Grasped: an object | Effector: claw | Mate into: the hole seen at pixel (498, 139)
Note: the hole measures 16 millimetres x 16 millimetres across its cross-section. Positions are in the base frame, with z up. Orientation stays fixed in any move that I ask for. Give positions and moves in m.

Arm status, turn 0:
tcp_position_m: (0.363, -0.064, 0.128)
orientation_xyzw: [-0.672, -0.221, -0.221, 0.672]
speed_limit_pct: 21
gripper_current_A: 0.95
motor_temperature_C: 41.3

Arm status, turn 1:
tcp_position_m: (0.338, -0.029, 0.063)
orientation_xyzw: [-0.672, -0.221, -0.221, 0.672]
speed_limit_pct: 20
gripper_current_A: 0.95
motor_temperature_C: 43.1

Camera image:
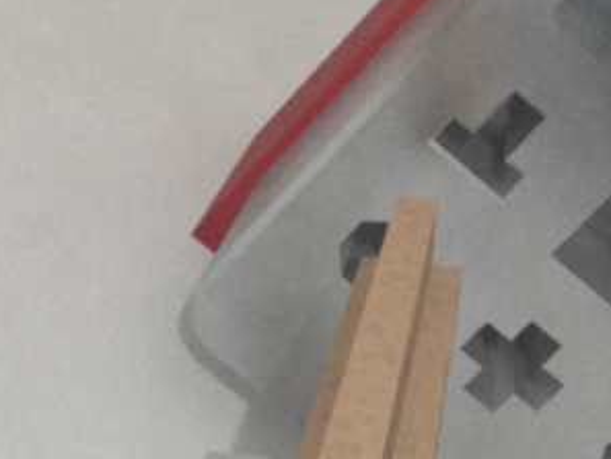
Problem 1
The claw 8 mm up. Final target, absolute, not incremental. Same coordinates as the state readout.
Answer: (0.338, -0.029, 0.071)
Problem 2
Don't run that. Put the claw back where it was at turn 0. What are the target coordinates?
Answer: (0.363, -0.064, 0.128)
